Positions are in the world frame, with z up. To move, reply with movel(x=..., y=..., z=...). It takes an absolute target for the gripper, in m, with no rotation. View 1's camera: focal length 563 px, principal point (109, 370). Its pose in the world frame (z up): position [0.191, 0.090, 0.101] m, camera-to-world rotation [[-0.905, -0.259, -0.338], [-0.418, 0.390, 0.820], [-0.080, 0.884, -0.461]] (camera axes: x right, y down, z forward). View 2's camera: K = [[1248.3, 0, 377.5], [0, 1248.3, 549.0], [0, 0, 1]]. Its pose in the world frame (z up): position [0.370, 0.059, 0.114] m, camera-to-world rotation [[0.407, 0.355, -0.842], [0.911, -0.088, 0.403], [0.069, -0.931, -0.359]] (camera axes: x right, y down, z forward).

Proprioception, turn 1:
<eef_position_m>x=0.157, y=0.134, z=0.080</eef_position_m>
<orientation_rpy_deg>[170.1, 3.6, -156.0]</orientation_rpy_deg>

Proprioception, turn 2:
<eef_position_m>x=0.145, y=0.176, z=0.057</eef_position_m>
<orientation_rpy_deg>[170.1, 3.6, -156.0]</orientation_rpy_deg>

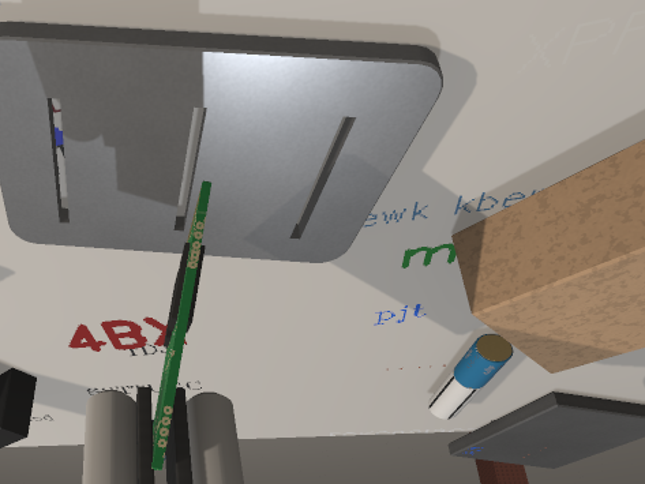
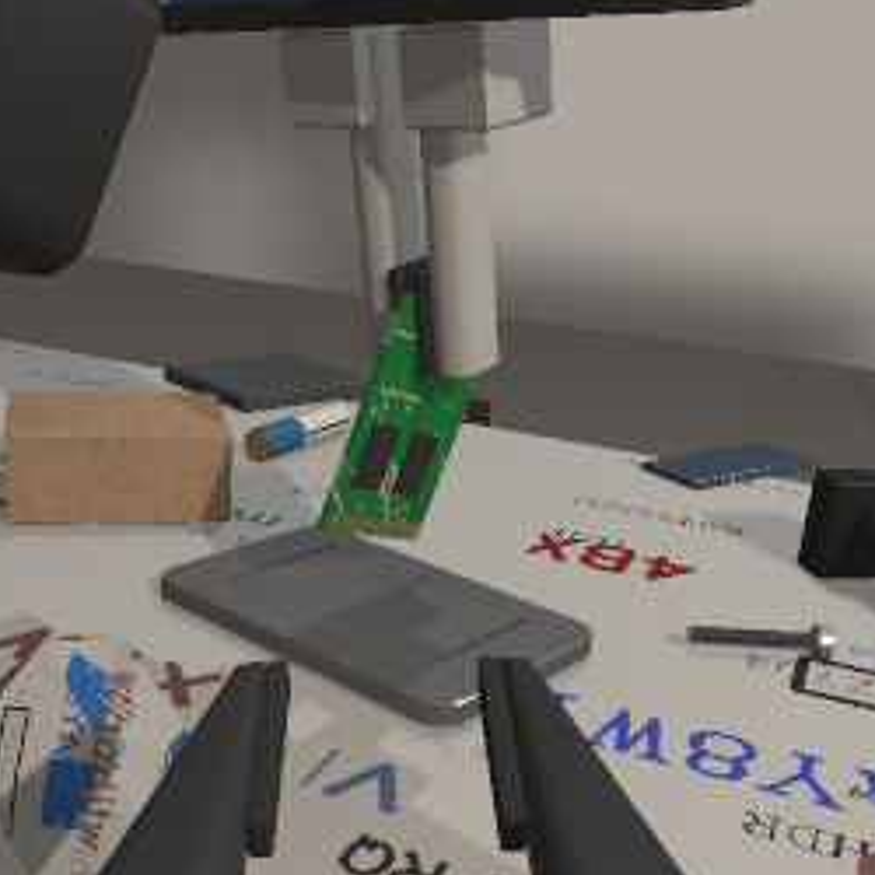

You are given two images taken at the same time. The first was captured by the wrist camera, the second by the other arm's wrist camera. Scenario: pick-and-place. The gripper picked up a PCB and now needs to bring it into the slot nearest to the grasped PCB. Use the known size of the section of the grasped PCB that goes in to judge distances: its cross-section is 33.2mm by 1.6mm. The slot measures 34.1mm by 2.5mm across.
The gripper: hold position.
movel(x=0.145, y=0.176, z=0.057)
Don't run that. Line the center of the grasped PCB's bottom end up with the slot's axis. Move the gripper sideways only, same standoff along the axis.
movel(x=0.145, y=0.179, z=0.057)
